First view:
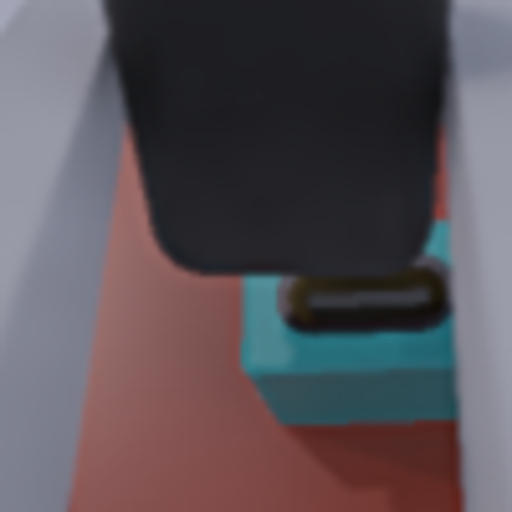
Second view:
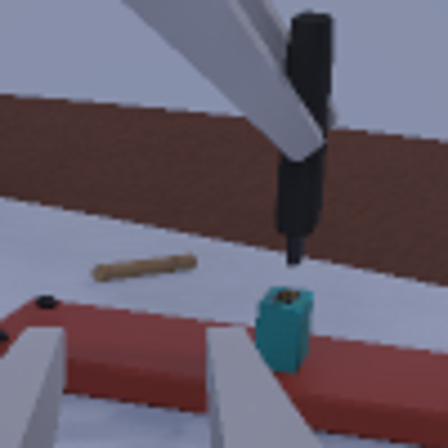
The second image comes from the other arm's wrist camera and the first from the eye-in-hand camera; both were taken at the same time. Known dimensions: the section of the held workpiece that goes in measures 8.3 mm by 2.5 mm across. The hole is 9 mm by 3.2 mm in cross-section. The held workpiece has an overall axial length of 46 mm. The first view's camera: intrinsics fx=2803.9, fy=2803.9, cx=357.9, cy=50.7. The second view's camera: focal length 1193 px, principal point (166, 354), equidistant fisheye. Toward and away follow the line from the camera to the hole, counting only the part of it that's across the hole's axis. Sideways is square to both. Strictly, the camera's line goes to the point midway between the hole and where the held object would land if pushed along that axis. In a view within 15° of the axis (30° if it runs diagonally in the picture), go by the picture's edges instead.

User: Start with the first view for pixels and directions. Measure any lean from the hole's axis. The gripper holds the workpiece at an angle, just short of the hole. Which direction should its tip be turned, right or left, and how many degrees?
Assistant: Right, 7 degrees
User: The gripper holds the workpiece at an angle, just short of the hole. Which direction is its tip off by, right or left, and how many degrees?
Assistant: Left, 7 degrees
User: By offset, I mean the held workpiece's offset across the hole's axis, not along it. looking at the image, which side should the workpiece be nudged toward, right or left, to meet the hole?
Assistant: right
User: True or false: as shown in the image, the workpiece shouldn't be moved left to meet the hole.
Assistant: True
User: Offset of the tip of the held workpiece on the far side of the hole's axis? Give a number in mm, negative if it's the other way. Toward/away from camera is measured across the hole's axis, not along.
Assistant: 1.7
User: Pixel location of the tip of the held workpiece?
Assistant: (295, 255)
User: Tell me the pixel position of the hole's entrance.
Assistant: (367, 294)
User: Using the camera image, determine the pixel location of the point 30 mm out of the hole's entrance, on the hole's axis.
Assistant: (285, 113)
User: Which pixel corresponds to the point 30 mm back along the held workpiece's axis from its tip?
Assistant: (281, 46)
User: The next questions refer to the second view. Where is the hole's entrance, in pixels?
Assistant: (286, 296)
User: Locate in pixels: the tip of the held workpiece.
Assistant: (295, 260)
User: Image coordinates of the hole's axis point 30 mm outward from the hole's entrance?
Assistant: (300, 137)
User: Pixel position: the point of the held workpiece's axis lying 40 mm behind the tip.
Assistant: (310, 50)
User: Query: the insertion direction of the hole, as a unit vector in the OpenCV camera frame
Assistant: [-0.06, 0.95, 0.31]
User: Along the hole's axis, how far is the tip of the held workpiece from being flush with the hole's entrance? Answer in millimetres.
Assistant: 6.4 mm
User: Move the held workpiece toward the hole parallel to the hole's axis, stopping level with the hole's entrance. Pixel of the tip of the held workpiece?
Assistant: (292, 293)
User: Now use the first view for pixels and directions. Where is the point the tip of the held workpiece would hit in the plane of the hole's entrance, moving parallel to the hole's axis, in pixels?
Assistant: (312, 288)
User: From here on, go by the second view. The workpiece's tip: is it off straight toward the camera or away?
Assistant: Away, by 7°.
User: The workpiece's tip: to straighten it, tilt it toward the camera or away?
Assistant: Toward, by 7°.
